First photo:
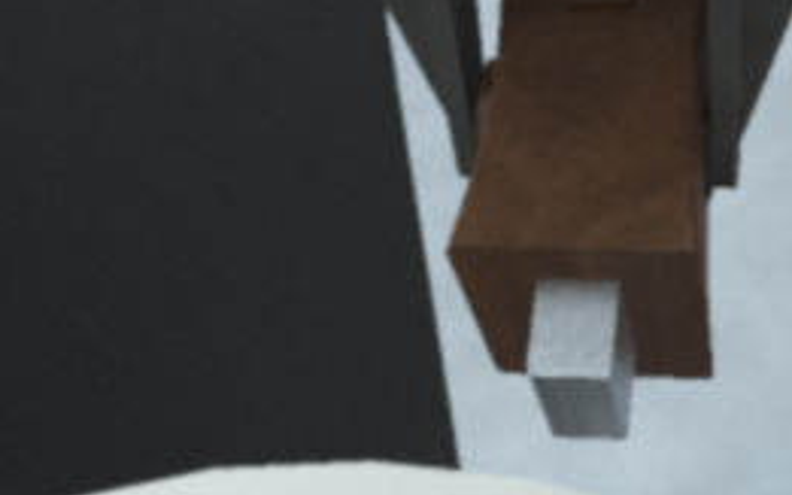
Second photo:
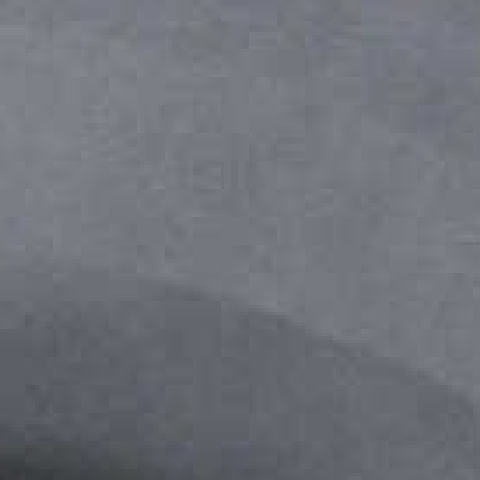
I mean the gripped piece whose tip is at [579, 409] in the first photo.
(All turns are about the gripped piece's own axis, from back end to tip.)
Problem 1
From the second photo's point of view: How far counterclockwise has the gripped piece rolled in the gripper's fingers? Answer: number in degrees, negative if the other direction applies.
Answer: 0
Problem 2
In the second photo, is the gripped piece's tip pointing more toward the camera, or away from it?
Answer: away
